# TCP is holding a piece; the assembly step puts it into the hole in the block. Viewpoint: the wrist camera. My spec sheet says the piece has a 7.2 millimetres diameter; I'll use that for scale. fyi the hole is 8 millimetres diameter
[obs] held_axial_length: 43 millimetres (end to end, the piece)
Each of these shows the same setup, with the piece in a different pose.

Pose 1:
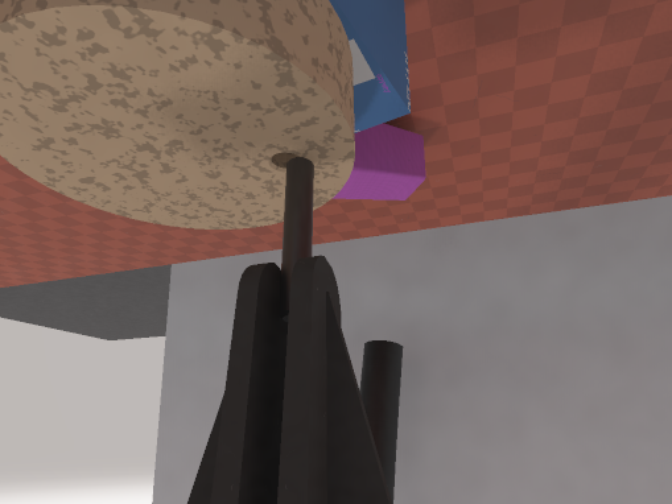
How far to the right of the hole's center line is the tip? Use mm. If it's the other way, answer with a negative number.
3.6
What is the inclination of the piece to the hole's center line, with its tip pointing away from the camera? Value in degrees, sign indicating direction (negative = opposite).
8
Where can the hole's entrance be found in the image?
[286, 162]
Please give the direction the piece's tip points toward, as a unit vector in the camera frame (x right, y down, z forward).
[0.00, -0.92, 0.38]

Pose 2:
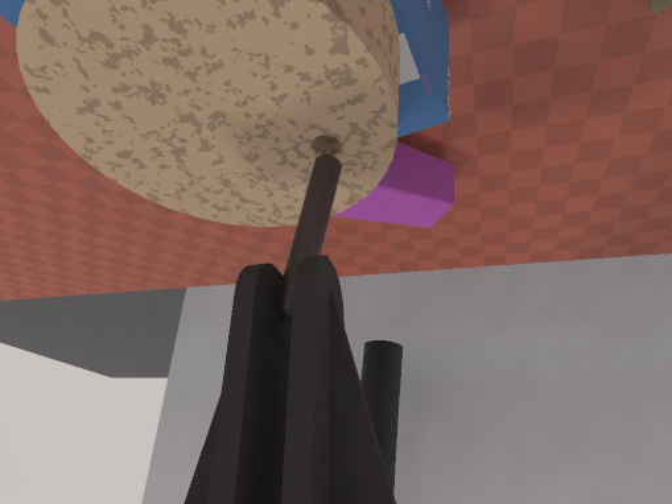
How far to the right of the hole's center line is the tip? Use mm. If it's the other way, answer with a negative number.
1.1
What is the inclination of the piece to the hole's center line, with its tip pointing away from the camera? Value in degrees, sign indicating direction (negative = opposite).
-2
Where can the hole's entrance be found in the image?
[326, 148]
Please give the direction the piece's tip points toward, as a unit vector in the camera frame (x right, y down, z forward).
[0.21, -0.92, 0.33]

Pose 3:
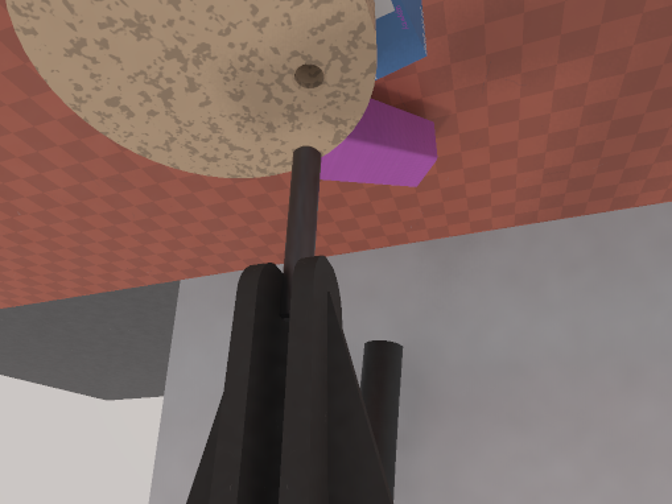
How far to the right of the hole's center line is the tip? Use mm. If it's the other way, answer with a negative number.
0.1
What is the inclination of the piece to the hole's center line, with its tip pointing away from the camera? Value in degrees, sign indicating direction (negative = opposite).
-9
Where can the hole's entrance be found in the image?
[309, 78]
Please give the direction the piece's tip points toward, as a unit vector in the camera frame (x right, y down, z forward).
[0.05, -0.97, 0.24]

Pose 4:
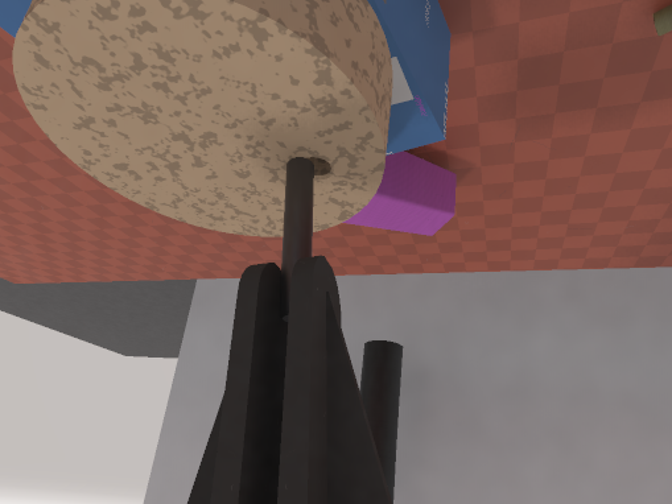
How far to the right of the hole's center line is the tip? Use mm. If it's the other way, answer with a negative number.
-4.2
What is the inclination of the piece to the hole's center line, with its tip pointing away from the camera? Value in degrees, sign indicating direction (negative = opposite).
4
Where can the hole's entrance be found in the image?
[315, 168]
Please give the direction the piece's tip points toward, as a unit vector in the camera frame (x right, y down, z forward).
[0.00, -0.92, 0.38]

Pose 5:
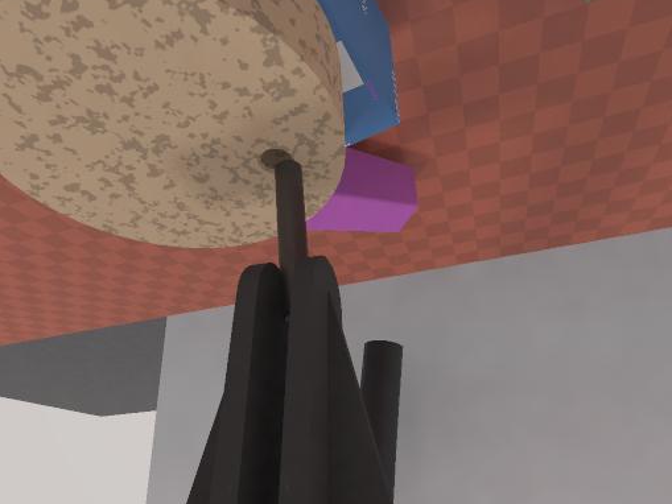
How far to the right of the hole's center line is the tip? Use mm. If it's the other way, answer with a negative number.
3.1
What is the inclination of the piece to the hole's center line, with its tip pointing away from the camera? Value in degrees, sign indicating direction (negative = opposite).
1
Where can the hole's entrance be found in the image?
[276, 161]
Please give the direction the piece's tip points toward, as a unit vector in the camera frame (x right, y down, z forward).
[-0.09, -0.91, 0.40]

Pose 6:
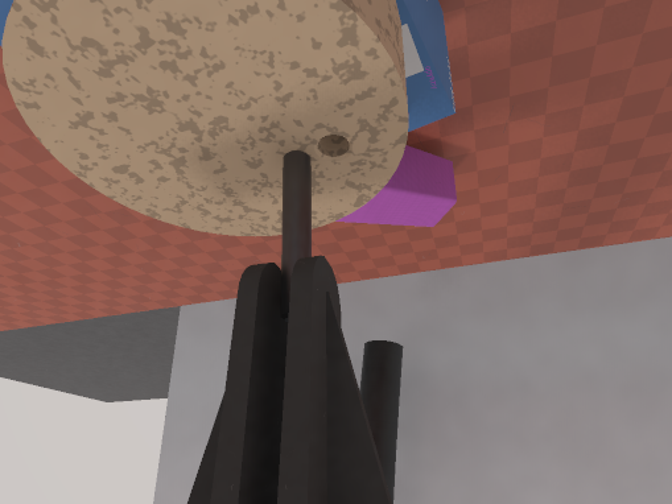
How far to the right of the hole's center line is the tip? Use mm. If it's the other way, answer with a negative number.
-9.2
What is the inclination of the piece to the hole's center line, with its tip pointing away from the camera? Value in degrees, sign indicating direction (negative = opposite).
-5
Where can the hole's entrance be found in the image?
[333, 148]
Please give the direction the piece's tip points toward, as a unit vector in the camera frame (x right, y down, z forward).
[-0.02, -0.95, 0.30]

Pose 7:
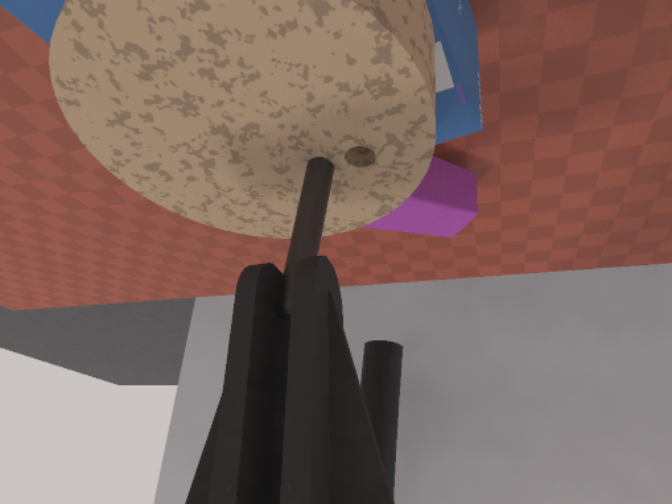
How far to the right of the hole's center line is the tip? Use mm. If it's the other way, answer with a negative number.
-9.8
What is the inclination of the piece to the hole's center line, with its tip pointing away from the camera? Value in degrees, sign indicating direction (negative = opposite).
0
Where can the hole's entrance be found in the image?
[359, 159]
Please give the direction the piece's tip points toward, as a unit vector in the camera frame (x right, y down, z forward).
[0.15, -0.92, 0.37]

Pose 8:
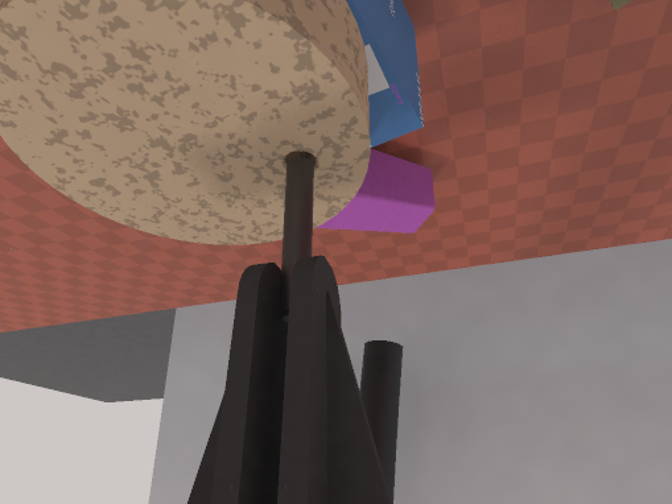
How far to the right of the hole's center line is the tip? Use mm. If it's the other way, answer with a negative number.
0.0
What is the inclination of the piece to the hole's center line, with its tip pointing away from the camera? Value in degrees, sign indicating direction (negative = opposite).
0
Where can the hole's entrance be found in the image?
[300, 163]
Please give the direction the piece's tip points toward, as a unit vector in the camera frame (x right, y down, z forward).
[0.00, -0.92, 0.38]
